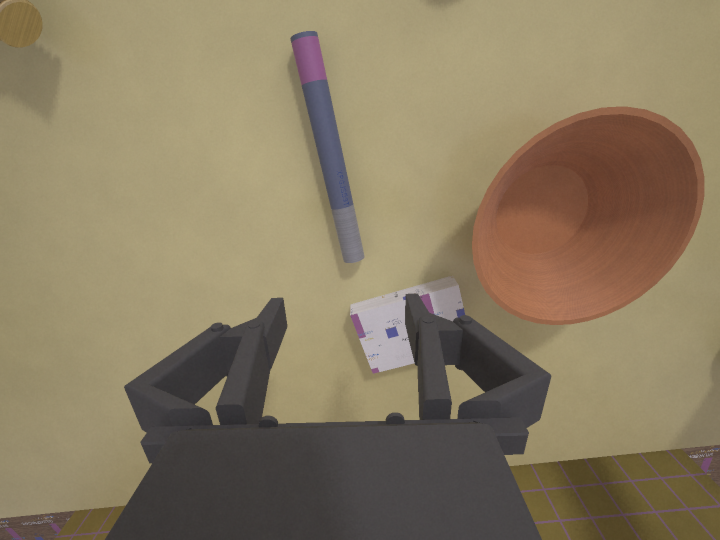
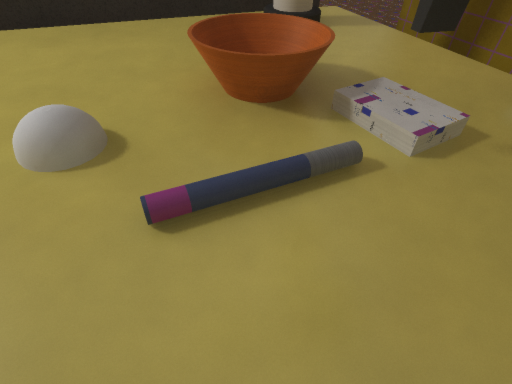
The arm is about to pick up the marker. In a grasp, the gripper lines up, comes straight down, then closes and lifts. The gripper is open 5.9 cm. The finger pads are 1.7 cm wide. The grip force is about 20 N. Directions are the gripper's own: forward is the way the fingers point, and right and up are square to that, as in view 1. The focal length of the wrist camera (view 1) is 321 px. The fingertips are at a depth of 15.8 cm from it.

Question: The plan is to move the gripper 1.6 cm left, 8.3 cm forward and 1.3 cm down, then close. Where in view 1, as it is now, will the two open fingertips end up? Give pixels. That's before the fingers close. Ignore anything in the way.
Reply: (290, 270) and (369, 267)

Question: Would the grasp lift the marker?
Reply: No.

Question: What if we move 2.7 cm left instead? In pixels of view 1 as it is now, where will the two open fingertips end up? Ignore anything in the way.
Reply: (231, 314) and (350, 310)

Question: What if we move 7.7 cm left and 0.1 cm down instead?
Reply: (131, 319) and (249, 315)

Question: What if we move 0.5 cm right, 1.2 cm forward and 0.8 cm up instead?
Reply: (298, 285) and (411, 282)
